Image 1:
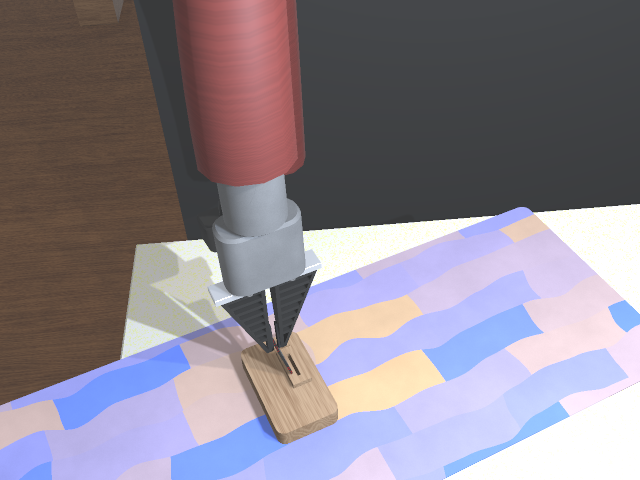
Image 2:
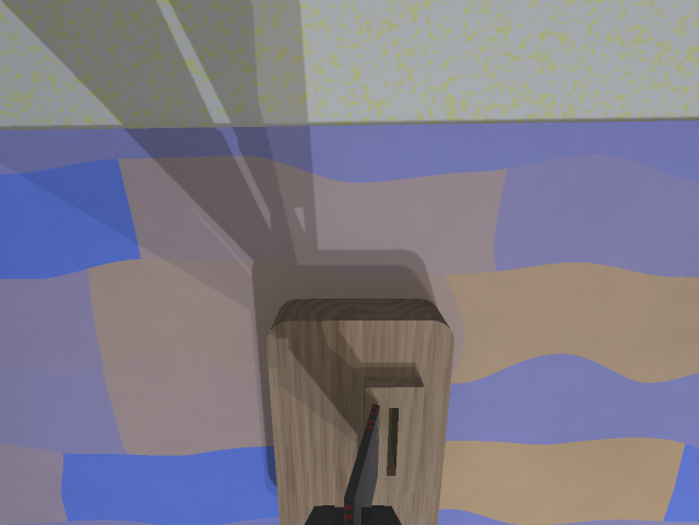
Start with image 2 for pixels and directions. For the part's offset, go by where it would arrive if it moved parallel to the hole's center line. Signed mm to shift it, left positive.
-4.9 mm
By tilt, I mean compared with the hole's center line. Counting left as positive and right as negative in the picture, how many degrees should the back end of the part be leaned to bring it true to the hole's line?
-14°
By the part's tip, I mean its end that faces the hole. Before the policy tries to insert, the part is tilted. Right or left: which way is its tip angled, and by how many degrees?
Right, 14 degrees
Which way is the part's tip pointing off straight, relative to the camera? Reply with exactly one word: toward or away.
away
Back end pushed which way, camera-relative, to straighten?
Away from the camera.
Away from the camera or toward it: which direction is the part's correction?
Away from the camera.
